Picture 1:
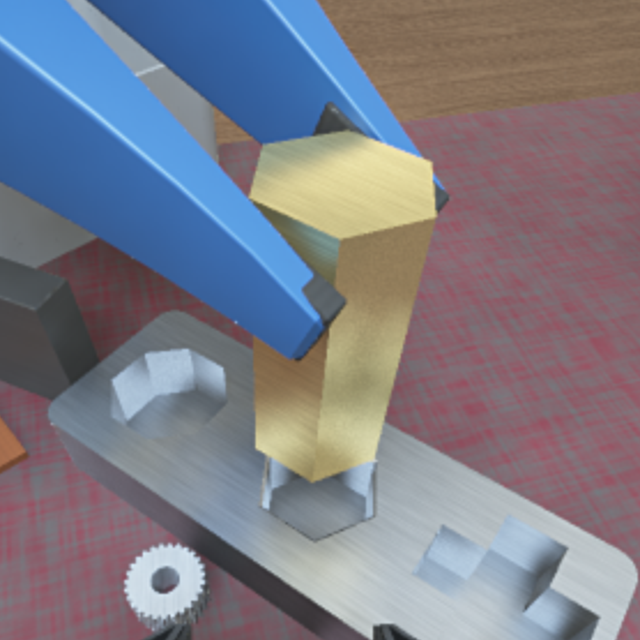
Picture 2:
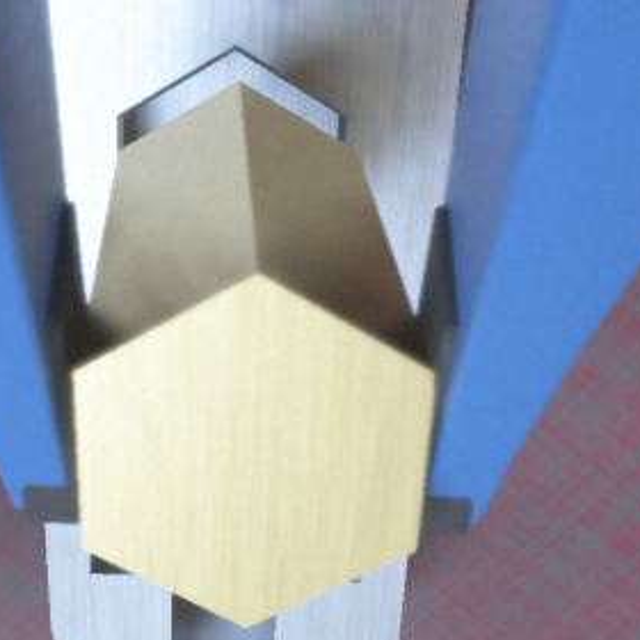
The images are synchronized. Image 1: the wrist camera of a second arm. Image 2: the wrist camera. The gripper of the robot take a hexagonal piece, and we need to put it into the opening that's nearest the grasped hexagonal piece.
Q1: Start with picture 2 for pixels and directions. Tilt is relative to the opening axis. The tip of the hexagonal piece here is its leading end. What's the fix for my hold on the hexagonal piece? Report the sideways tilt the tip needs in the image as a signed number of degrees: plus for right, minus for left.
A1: 2°
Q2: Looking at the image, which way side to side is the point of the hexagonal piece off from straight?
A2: Left
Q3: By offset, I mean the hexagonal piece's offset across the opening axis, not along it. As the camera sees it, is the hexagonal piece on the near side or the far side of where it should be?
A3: the near side
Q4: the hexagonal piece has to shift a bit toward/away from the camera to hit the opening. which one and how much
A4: away, 3.0 mm
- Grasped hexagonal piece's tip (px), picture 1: (317, 427)
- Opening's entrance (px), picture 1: (319, 482)
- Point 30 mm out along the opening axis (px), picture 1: (324, 426)
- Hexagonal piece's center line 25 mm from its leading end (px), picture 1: (324, 364)
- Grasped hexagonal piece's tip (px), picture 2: (235, 219)
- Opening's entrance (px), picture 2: (232, 184)
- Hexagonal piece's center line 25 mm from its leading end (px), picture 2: (239, 283)
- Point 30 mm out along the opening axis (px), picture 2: (228, 248)
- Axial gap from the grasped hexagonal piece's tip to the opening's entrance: 26.2 mm
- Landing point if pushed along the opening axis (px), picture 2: (239, 166)
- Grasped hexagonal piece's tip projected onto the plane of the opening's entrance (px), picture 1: (313, 476)
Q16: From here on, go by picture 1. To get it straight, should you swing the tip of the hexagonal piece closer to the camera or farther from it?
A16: farther
